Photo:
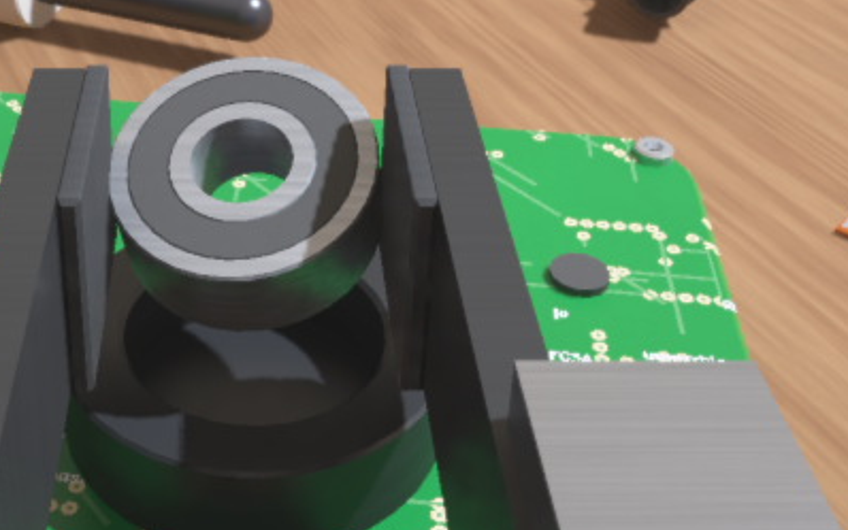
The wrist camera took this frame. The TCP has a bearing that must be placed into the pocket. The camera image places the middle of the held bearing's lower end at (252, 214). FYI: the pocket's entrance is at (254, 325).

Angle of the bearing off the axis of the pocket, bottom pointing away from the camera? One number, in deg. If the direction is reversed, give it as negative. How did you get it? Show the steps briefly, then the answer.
If it were straight, the bearing would be seen about 55° from end-on
It's seen about 35° from end-on
Its tail end leans 55 - 35 = 20° towards the camera, so its bottom points away from the camera
=> 20
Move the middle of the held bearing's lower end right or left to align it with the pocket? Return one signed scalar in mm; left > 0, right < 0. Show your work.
Bottom at (252, 214), pocket at (254, 325)
Gap along the axis ≈ 11.3 mm
Pushed straight in, it lands at (252, 299)
Its miss has a component of 1.7 px left
Scale that way ≈ 9.32 px/mm
Offset = 1.7 / 9.32 = 0.2 mm
=> -0.2
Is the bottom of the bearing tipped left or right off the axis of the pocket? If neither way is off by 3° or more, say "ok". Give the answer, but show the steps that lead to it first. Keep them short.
Bottom at (252, 214)
10 mm back along its center line: (241, 156)
If it were straight, that would be at (253, 132)
The difference has a component of 11.9 px left
At about 9.96 px/mm, that's 11.9 / 9.96 = 1.2 mm
Its tail end leans asin(1.2 / 10) = 7° that way, so its bottom points right
=> Right
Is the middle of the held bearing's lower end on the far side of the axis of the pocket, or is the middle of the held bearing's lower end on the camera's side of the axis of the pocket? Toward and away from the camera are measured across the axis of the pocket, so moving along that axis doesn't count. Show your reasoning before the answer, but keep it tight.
Bottom at (252, 214), pocket at (254, 325)
Gap along the axis ≈ 11.3 mm
Pushed straight in, it lands at (252, 299)
Its miss has a component of 25.9 px away from the camera
Scale that way ≈ 6.09 px/mm
Offset = 25.9 / 6.09 = 4.3 mm
=> Far side
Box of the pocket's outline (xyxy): [123, 246, 384, 420]
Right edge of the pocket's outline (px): (384, 326)
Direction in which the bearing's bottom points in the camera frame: [0.12, 0.68, 0.72]
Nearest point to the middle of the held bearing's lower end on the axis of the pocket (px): (254, 238)
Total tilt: 21°
